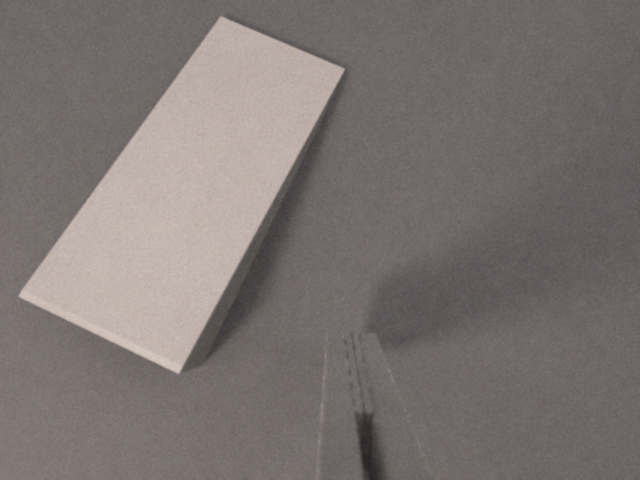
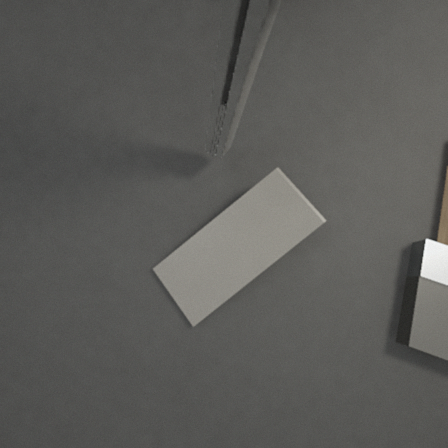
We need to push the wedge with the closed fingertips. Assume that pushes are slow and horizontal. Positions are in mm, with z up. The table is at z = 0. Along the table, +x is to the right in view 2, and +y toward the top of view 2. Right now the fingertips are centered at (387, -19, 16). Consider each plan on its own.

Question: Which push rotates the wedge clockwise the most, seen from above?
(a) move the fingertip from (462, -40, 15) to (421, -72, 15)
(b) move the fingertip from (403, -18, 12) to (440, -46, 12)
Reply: (b)

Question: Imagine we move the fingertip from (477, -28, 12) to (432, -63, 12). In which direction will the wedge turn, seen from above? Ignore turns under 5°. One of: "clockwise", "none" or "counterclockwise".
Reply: none

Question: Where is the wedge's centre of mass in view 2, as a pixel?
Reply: (251, 234)
